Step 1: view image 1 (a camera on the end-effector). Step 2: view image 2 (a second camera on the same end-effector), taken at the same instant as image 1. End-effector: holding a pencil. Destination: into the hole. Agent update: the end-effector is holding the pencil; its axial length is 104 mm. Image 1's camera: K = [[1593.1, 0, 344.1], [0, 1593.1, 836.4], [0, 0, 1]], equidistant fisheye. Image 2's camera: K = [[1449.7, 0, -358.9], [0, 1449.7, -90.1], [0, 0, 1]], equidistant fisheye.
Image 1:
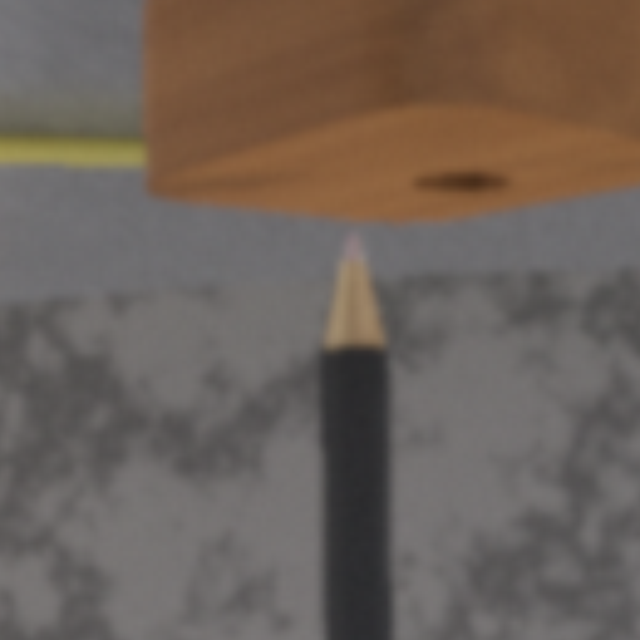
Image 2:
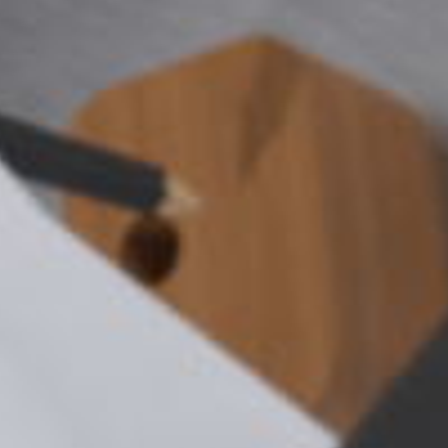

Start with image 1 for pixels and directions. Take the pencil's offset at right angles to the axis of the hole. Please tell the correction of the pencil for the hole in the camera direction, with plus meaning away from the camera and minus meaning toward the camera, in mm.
+7.3 mm
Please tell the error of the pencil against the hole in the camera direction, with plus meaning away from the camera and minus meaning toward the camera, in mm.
-7.3 mm
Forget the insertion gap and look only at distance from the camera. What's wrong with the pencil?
Too close to the camera.
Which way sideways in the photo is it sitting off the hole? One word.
left
